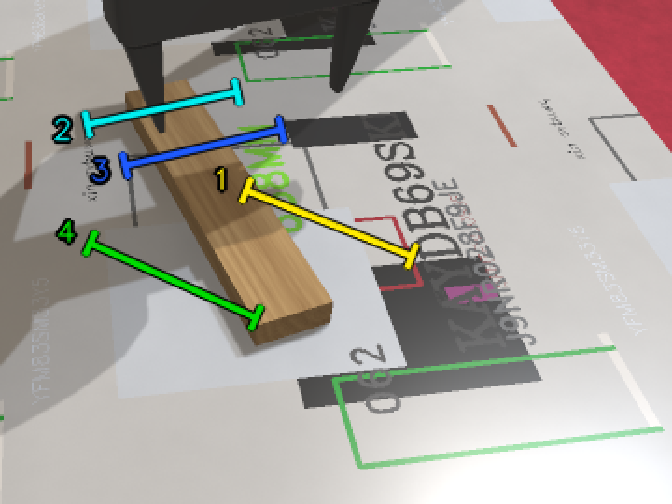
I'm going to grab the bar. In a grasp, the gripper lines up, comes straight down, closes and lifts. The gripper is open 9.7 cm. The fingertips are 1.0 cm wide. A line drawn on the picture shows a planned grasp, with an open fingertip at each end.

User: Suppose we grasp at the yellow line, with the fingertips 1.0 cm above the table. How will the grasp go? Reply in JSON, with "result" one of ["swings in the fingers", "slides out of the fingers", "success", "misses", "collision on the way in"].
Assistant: {"result": "collision on the way in"}
